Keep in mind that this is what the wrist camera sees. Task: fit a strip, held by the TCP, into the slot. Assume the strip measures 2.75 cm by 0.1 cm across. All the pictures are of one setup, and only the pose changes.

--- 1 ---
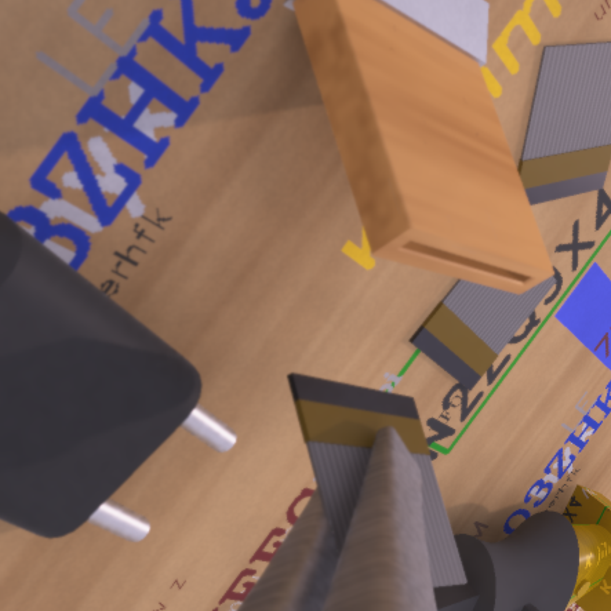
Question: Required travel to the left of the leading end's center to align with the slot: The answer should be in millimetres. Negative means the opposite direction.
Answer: -21.0
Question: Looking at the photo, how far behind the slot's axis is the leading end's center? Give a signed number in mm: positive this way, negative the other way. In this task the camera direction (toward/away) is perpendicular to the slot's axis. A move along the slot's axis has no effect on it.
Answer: +13.5
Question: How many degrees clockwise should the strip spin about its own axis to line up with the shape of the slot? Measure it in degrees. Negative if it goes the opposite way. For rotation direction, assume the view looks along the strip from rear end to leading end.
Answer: -5
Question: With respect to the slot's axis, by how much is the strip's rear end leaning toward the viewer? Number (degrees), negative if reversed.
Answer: +2
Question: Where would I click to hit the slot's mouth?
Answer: x=472, y=265

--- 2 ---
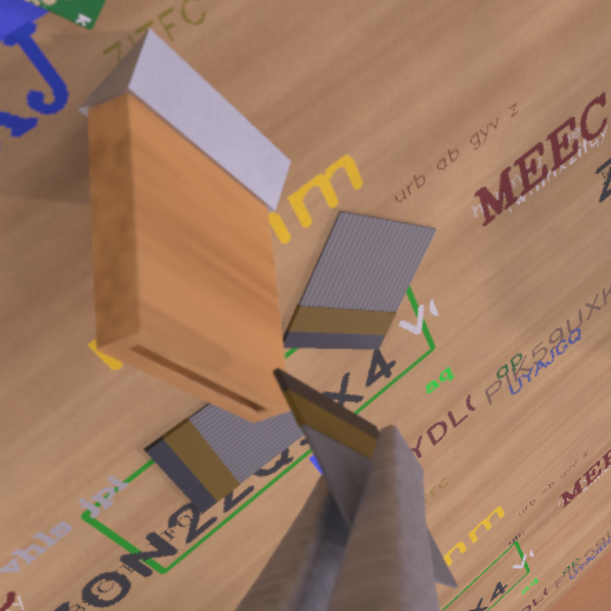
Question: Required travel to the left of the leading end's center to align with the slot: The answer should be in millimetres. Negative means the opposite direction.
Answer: +17.1
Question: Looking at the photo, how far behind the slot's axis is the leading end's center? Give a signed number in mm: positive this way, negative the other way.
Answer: +2.5
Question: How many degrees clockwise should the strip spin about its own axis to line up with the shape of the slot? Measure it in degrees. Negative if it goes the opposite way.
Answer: 0
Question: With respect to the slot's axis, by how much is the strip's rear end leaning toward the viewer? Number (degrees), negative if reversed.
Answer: +11
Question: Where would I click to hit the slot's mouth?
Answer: x=203, y=383

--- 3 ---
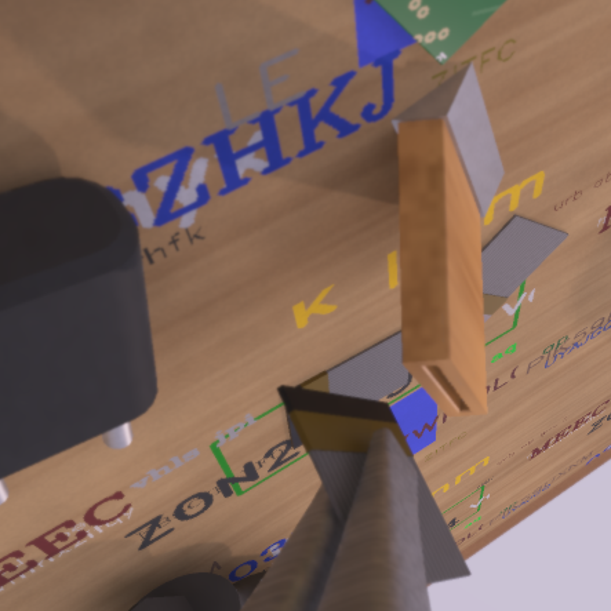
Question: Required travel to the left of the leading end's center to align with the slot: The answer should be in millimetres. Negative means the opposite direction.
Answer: -16.9
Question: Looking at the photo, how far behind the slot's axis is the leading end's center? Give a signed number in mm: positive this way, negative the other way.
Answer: -7.8
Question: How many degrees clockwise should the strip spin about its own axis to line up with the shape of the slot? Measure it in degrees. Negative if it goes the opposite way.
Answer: +17
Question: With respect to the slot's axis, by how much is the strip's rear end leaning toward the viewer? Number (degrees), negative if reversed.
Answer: +6
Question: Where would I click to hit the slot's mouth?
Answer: x=449, y=391

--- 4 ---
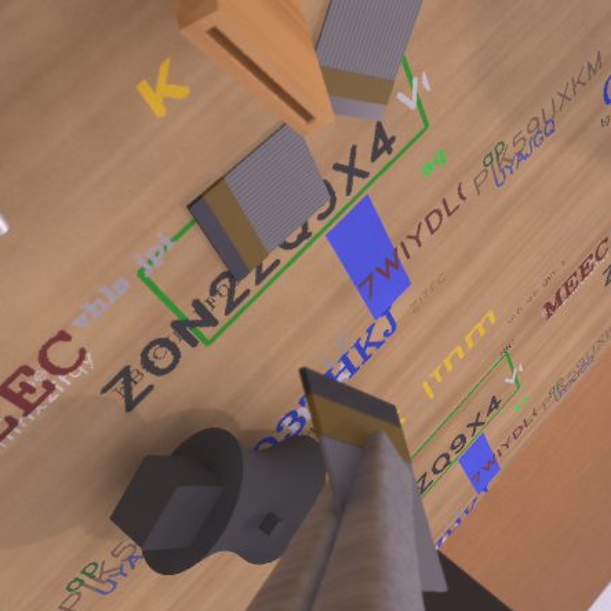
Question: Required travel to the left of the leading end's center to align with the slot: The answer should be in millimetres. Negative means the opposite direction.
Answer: 0.0
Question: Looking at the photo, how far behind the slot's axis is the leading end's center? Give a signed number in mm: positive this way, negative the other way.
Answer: 0.0
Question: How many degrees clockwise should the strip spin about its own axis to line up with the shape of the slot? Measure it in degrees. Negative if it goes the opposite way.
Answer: 0
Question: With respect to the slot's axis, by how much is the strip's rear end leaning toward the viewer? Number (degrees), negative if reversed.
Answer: 0
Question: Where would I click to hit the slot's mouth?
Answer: x=265, y=80

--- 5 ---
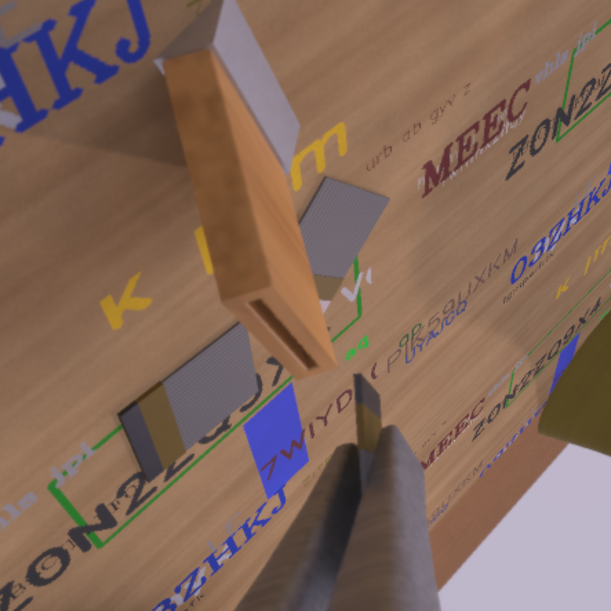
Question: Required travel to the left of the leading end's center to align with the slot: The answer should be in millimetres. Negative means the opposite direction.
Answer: +9.5
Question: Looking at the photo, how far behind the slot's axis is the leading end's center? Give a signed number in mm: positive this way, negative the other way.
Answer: -1.6
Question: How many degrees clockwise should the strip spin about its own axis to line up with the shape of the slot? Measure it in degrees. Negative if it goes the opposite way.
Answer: -5
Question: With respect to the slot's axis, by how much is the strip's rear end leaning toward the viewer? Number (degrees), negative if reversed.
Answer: -14
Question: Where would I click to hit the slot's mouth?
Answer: x=286, y=338

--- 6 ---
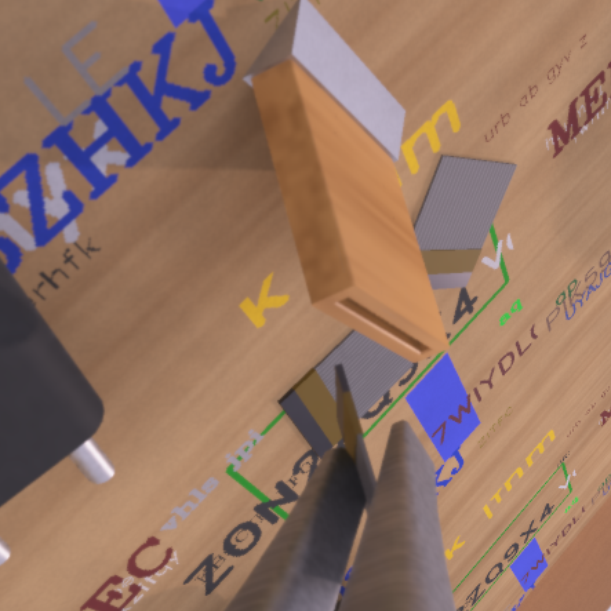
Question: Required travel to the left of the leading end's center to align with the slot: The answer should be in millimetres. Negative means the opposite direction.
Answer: -9.6
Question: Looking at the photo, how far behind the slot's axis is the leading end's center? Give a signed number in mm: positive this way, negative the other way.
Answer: -2.6
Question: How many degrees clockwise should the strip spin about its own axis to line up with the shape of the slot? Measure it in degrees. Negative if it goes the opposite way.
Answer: -28
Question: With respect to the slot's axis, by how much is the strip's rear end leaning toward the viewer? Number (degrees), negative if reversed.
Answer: -4
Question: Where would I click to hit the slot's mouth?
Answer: x=388, y=328
